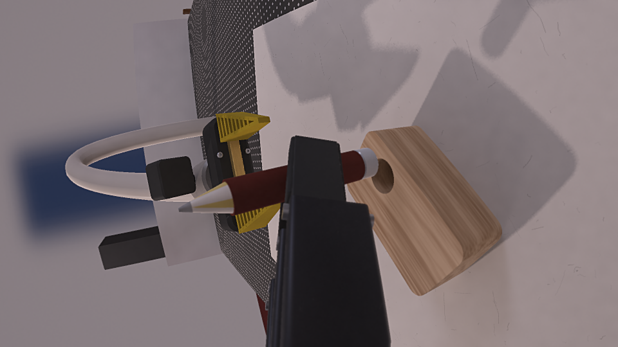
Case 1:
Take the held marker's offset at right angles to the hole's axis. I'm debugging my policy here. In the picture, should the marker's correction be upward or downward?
Downward
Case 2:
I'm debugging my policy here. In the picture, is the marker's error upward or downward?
Upward
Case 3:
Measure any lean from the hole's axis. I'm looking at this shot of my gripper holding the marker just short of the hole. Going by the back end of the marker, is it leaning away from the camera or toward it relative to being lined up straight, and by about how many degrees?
Toward the camera, 3°
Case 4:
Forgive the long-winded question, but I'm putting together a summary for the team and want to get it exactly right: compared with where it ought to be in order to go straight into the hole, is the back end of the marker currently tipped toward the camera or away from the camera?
Toward
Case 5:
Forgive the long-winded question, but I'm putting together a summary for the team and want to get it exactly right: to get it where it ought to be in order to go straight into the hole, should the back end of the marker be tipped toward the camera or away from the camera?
Away
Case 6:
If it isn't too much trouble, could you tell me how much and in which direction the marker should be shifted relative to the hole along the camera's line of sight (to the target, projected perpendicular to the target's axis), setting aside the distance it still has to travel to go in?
7 mm away from the camera
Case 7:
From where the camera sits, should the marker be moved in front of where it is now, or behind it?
behind
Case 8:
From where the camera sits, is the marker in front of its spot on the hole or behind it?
in front
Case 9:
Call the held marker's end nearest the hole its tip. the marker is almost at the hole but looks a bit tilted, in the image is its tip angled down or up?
its tip is angled up.
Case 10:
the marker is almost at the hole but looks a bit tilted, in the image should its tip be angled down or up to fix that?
its tip should be angled down.
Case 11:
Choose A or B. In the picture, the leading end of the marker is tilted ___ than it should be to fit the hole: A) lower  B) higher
B
